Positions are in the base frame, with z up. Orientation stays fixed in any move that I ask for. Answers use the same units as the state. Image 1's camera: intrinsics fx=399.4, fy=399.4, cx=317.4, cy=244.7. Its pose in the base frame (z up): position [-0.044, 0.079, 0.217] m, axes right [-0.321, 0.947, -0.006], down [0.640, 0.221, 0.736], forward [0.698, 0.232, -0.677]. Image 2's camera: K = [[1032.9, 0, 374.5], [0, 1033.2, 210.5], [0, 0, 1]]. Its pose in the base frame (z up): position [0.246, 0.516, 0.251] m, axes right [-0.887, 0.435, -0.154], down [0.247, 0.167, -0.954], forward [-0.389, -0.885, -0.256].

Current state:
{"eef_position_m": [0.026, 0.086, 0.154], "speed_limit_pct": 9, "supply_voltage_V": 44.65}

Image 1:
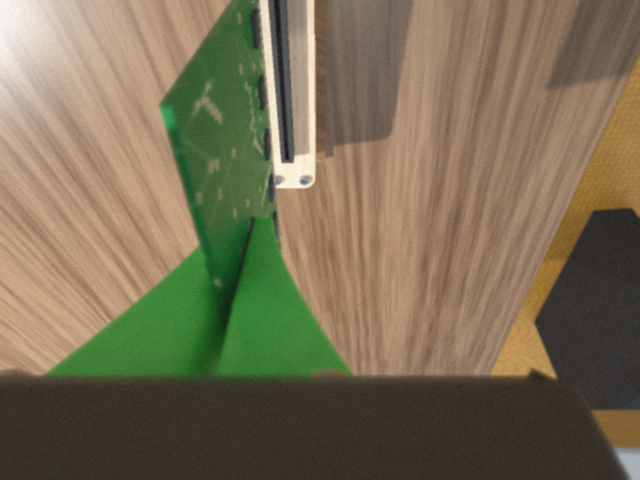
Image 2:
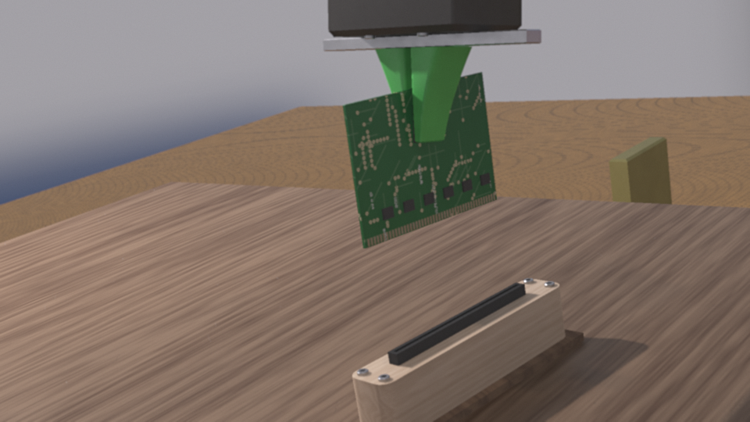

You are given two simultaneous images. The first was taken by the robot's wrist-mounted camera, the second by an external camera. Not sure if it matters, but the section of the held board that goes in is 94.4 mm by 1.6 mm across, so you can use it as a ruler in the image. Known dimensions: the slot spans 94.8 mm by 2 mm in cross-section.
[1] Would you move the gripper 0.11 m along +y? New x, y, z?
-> [0.026, 0.196, 0.154]
